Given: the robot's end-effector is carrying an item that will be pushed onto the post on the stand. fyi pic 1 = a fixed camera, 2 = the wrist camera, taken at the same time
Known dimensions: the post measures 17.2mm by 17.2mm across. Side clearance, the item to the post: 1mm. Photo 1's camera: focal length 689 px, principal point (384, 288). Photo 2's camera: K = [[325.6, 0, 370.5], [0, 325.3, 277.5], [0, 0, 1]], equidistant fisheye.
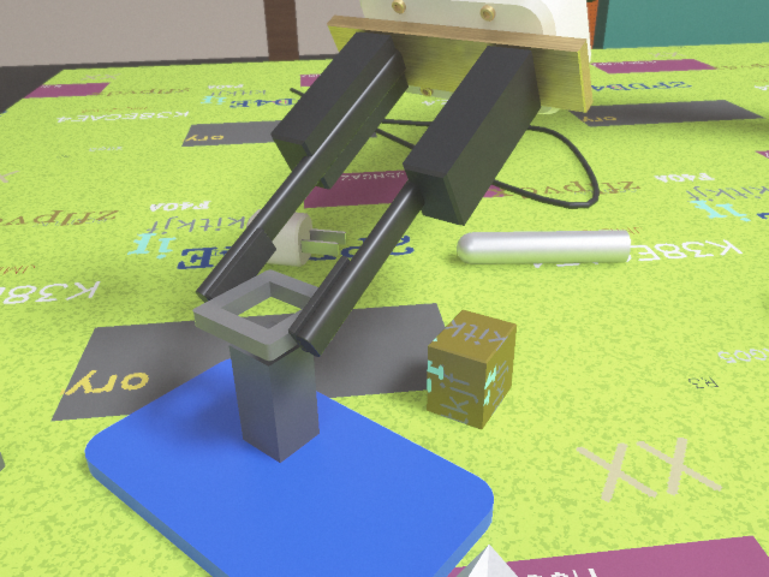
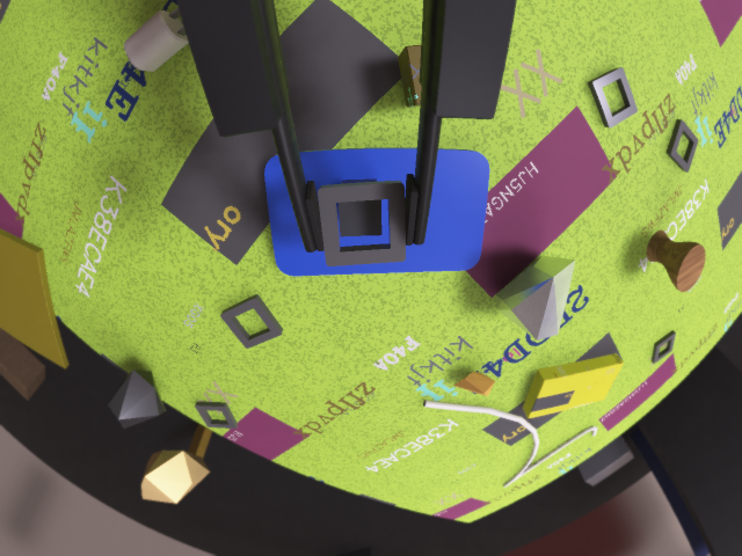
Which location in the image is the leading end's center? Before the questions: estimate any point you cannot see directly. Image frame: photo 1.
(270, 319)
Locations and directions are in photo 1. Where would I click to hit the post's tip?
(270, 342)
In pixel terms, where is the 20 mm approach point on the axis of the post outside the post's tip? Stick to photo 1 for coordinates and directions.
(263, 282)
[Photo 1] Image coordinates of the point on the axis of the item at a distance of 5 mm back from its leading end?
(269, 304)
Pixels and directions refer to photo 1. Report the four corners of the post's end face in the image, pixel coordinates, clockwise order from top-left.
(228, 345), (272, 320), (312, 339), (268, 366)
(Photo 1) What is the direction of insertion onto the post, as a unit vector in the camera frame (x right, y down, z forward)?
[0.02, 0.87, 0.49]
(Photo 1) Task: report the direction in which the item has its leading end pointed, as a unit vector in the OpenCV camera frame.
[0.02, 0.87, 0.48]
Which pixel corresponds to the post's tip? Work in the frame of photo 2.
(360, 216)
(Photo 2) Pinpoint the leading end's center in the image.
(363, 221)
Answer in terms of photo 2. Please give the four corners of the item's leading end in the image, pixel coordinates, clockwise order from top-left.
(318, 185), (402, 180), (404, 255), (327, 261)
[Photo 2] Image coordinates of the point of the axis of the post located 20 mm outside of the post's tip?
(361, 232)
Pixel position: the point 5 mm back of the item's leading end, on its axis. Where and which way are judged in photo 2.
(363, 225)
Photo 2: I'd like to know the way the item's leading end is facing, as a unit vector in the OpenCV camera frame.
[-0.04, -0.47, 0.88]
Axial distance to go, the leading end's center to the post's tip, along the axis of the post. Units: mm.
8.1 mm
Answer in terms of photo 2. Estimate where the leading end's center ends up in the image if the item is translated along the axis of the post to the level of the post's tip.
(362, 215)
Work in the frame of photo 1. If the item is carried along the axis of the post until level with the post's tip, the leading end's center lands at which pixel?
(273, 343)
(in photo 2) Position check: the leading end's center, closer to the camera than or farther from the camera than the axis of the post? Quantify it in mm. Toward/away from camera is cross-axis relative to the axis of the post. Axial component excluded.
closer, 0.1 mm
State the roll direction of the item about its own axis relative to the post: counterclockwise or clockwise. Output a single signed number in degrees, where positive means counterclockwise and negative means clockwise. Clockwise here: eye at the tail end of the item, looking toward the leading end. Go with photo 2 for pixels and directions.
2
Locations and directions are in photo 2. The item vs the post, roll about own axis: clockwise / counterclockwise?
counterclockwise
